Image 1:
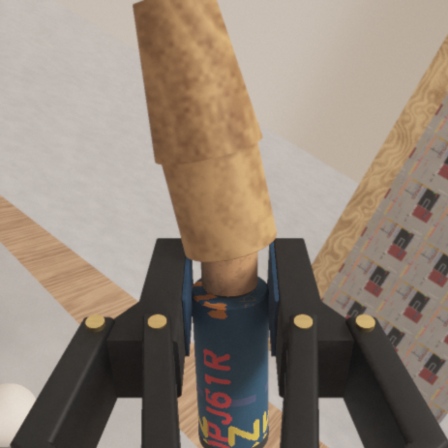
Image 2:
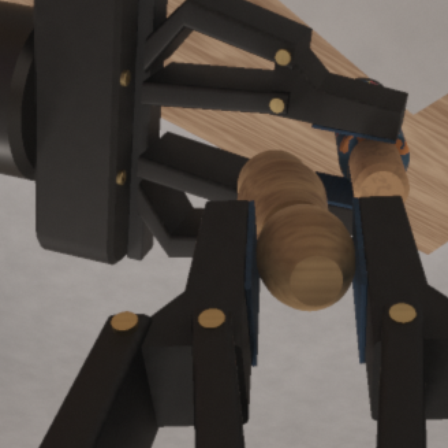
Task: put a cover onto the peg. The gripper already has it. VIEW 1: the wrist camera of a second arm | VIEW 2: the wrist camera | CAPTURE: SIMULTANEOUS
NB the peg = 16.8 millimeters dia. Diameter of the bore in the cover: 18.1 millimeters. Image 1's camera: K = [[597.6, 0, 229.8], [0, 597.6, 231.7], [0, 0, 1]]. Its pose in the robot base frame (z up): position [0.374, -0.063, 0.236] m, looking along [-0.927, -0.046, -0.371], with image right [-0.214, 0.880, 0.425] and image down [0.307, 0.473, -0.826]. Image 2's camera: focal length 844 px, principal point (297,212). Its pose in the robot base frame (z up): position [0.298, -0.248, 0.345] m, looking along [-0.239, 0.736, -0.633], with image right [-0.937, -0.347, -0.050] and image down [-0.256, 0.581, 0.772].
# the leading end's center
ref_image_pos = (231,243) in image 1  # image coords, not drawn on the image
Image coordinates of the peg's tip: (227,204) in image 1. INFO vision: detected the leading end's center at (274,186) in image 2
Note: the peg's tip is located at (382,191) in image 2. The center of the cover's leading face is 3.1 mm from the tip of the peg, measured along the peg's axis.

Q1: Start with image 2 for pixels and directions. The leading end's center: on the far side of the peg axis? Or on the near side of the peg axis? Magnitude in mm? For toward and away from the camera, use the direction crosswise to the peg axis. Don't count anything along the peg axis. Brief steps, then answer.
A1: Image 2: leading end at (274,186), peg at (382,191)
Image 1: leading end at (231,243), peg at (227,204)
Let g be the gap along the axis, d the offset away from image 2's camera, and s the offset to the right in image 2
s ≈ -31.5 mm
In image 2 it looks -9.1 mm out along the axis: 0.4 g + 0.9 d + 0.14 s = -9.1
In image 1 it looks -9.0 mm out along the axis: 0.93 g + 0.08 d + 0.36 s = -9.0
Solving: g = 3.1 mm, d = -6.6 mm
Answer: near side, 6.6 mm
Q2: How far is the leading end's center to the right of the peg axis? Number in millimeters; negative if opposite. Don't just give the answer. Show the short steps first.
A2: Leading end at (274,186), peg at (382,191)
Gap along the axis ≈ 3.1 mm
Pushed straight on, it lands at (274,182)
Its miss has a component of 106.2 px left
Scale that way ≈ 3.37 px/mm
Offset = 106.2 / 3.37 = 31.5 mm
Answer: -31.5
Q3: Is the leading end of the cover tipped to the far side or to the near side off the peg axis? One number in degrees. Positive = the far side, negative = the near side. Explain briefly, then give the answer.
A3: Leading end at (274,186)
50 mm back along its center line: (293,230)
If it were straight, that would be at (270,267)
The difference has a component of 32.2 px to the near side
At about 3.78 px/mm, that's 32.2 / 3.78 = 8.5 mm
Its rear end leans asin(8.5 / 50) = 10° that way, so its leading end points to the far side
Answer: 10
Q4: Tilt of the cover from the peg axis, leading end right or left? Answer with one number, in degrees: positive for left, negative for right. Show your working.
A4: Leading end at (274,186)
50 mm back along its center line: (293,230)
If it were straight, that would be at (270,267)
The difference has a component of 27.9 px right
At about 4.21 px/mm, that's 27.9 / 4.21 = 6.6 mm
Its rear end leans asin(6.6 / 50) = 8° that way, so its leading end points left
Answer: 8
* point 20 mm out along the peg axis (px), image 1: (225,134)
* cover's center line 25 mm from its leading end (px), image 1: (205,137)
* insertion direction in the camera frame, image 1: [0.02, 0.91, 0.41]
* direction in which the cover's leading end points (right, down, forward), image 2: [-0.12, -0.24, 0.96]
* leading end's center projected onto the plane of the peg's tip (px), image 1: (231,255)
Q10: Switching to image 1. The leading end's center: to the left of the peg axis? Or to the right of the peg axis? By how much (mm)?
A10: right, 0.6 mm
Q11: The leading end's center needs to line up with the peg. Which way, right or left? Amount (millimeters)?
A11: left, 0.6 mm
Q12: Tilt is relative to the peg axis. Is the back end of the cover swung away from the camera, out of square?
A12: Yes
